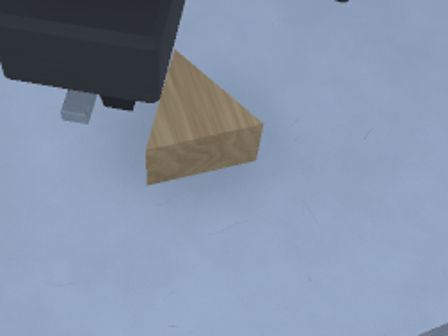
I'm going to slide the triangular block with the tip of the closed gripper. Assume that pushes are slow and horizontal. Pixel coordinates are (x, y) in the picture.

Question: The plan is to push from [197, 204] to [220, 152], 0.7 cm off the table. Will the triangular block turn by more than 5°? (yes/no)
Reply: yes
